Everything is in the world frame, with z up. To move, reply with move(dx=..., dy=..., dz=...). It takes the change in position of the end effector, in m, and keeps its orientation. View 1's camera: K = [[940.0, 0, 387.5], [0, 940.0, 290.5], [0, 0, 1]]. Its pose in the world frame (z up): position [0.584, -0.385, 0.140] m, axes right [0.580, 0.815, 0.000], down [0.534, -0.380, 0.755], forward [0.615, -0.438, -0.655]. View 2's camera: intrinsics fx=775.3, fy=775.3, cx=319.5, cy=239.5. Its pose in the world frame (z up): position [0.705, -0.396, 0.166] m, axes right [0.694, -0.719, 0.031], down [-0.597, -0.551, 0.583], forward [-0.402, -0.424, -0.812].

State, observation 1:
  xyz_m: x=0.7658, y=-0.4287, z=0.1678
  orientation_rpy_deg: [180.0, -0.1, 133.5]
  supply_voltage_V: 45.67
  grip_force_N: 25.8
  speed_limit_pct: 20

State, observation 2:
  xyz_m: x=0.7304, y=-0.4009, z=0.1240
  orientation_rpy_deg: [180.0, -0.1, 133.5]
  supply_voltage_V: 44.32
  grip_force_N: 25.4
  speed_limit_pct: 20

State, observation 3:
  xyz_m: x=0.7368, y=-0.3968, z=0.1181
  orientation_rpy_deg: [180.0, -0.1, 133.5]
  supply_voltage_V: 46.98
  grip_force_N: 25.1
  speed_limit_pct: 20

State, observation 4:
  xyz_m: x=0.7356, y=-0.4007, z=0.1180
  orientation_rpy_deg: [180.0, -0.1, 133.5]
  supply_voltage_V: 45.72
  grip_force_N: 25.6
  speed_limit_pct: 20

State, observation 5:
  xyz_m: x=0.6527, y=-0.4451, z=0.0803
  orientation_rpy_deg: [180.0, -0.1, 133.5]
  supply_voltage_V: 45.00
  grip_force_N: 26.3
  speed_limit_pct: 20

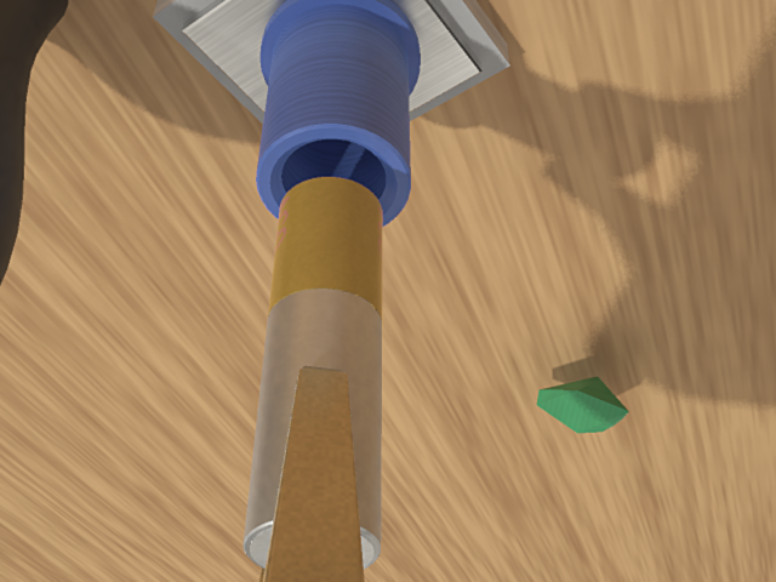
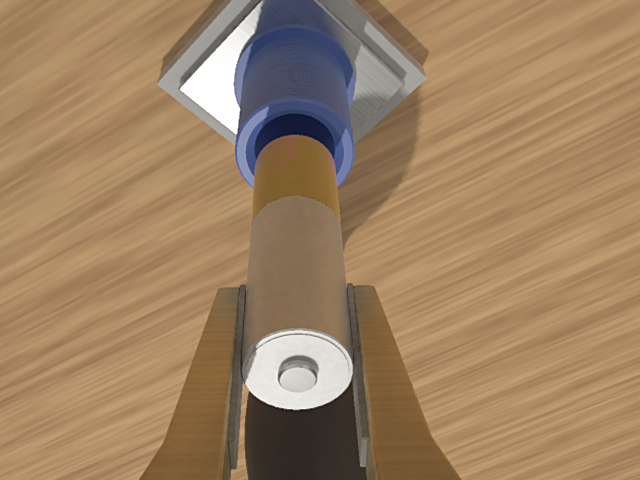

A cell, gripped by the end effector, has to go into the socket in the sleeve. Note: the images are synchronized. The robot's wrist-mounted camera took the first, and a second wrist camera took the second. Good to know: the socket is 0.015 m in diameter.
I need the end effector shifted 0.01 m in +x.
move(dx=0.0100, dy=0.0000, dz=0.0000)
